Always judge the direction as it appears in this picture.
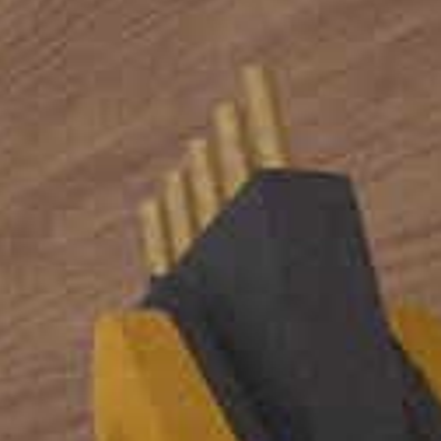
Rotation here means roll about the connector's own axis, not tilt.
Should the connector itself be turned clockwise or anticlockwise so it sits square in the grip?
Anticlockwise

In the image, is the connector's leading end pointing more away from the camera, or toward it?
Away
